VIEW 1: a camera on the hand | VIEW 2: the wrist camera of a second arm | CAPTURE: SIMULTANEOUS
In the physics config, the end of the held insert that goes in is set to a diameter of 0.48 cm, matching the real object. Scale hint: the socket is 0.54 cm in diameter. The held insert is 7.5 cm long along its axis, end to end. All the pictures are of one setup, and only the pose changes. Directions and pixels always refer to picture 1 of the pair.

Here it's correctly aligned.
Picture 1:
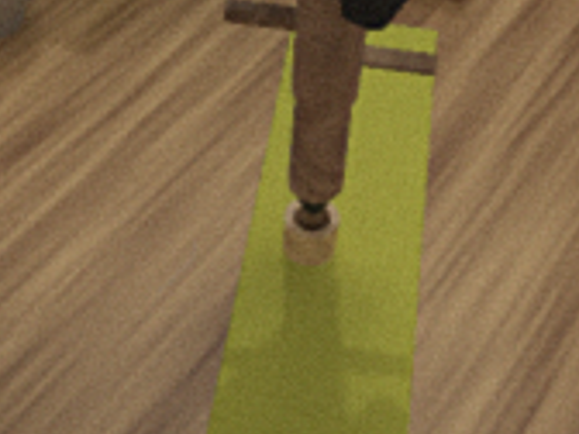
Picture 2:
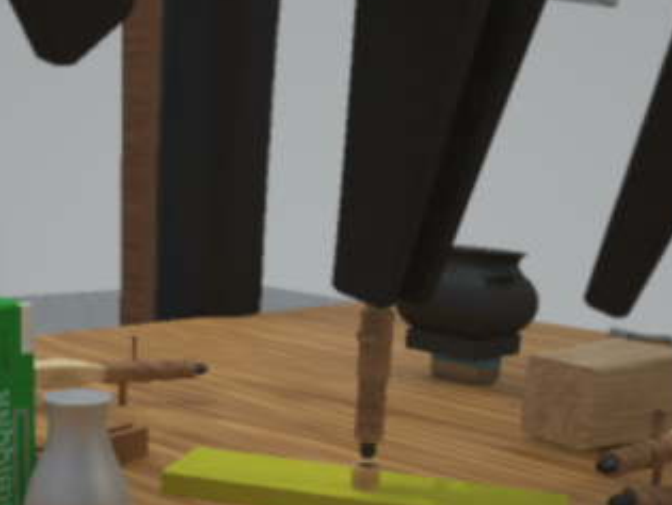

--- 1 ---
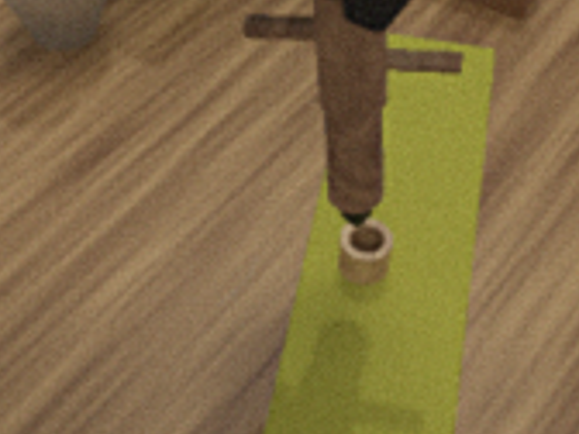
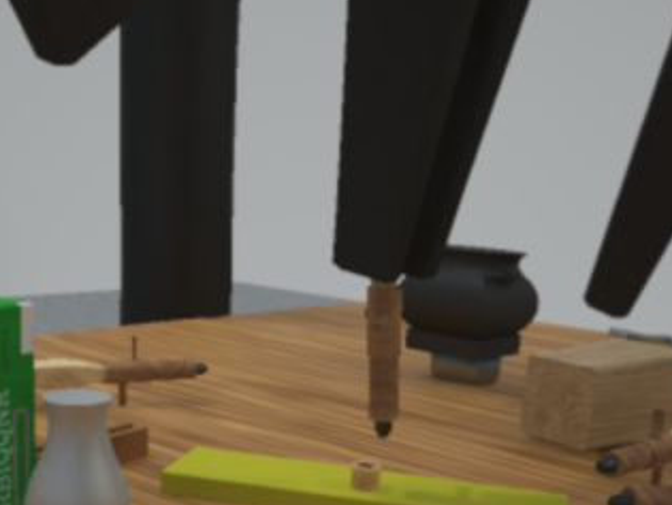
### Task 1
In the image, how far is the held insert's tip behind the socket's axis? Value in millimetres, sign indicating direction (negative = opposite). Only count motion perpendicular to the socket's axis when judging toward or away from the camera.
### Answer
-4.2
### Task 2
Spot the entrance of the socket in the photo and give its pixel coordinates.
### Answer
(366, 238)

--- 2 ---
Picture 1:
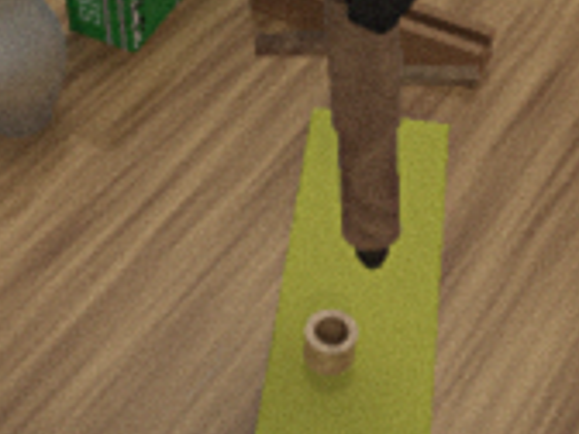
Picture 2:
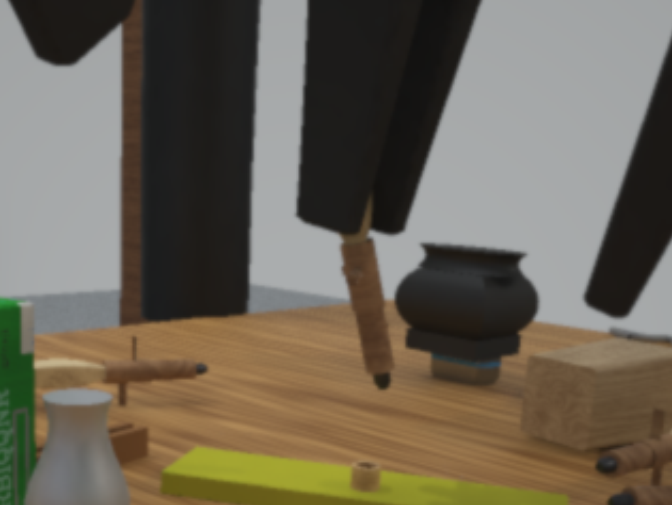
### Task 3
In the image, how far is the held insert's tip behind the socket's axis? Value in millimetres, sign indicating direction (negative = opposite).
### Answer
-2.3
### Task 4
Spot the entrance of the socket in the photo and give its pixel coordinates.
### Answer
(331, 330)

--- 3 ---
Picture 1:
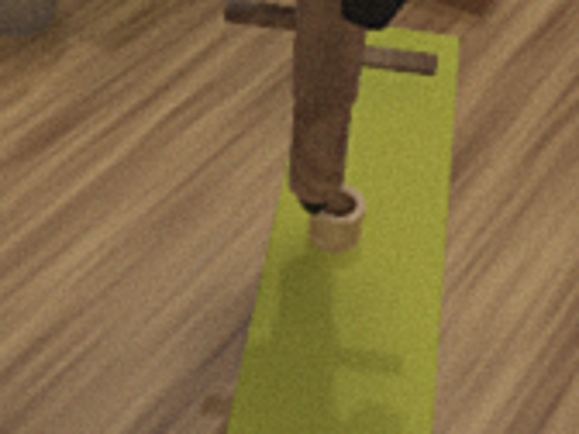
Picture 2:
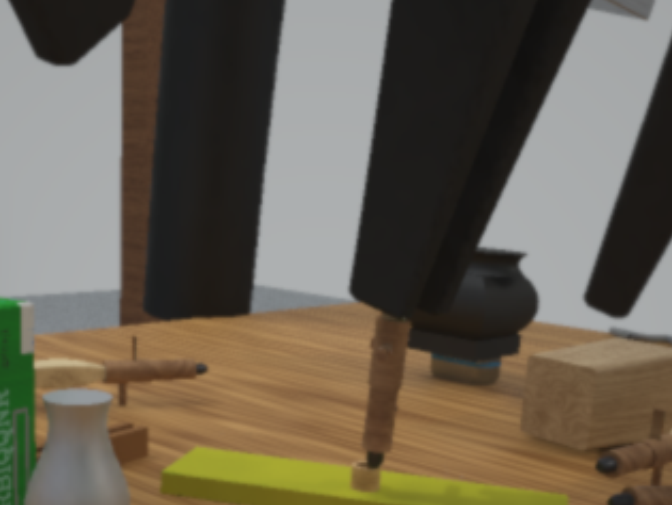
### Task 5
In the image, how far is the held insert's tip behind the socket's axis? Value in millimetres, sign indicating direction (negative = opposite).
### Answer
-2.5
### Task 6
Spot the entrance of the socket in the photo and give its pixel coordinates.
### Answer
(338, 202)

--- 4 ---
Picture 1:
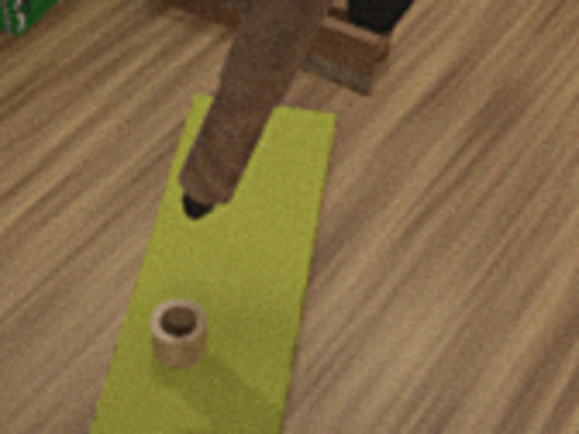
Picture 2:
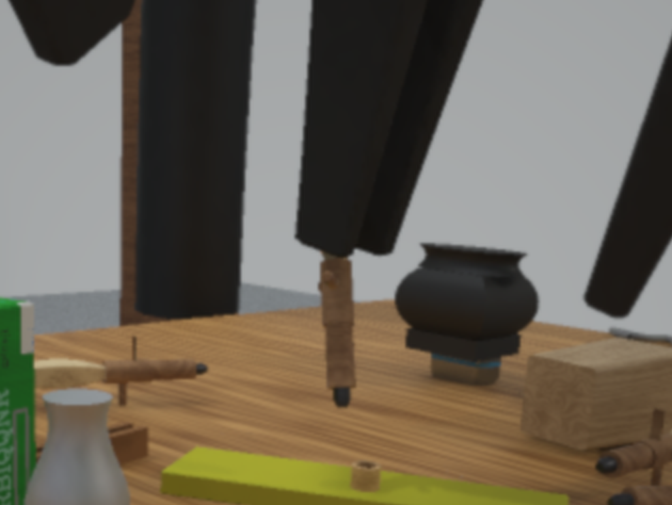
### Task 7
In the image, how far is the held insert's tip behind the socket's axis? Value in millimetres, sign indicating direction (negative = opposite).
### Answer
7.5
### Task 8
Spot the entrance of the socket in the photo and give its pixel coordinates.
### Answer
(178, 321)
